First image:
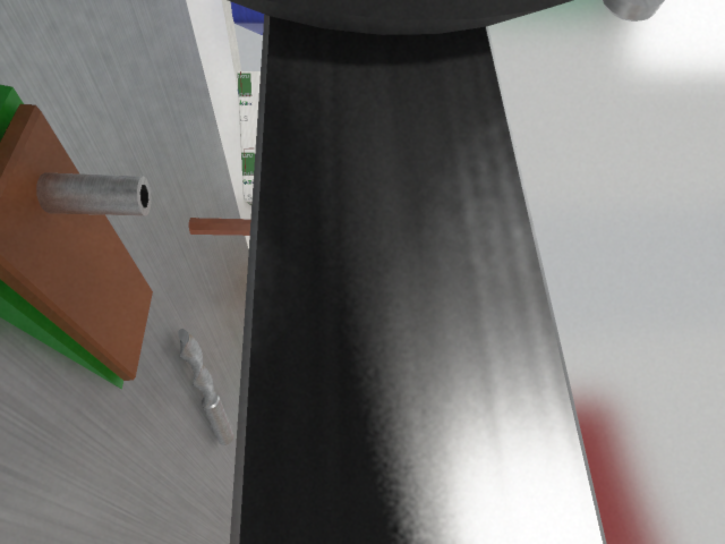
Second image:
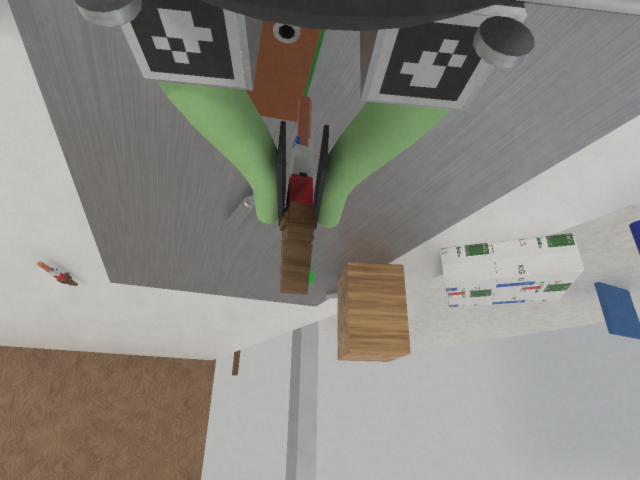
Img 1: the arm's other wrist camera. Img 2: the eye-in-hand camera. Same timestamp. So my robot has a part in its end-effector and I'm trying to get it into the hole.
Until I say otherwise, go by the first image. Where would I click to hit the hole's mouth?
[144, 196]
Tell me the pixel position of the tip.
[190, 226]
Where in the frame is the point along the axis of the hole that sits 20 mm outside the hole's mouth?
[253, 199]
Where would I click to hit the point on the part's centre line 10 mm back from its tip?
[233, 226]
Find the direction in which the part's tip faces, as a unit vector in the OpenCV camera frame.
[-0.99, -0.01, -0.16]
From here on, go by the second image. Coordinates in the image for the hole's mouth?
[286, 32]
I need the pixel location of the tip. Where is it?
[305, 100]
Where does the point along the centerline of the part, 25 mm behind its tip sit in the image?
[301, 167]
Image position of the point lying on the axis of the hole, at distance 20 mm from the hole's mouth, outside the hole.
[281, 92]
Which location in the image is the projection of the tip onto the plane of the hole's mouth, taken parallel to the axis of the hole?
[306, 93]
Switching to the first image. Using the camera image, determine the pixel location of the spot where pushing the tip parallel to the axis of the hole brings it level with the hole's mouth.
[179, 225]
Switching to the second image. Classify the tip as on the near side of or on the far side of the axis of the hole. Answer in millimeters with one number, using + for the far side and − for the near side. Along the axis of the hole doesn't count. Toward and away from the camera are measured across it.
22.7
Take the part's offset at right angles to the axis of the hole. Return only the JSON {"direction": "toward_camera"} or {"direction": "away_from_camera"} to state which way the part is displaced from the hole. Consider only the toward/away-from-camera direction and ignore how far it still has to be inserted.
{"direction": "away_from_camera"}
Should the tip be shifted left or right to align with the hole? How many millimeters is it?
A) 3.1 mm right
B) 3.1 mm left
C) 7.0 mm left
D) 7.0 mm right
C
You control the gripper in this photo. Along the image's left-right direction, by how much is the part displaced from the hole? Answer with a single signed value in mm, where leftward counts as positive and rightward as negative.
-7.0 mm
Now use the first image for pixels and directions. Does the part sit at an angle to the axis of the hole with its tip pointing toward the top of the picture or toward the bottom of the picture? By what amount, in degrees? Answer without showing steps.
0 deg
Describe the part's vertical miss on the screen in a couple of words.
Too far down
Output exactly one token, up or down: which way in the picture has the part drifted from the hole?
down
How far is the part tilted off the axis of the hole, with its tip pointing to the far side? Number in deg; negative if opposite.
0
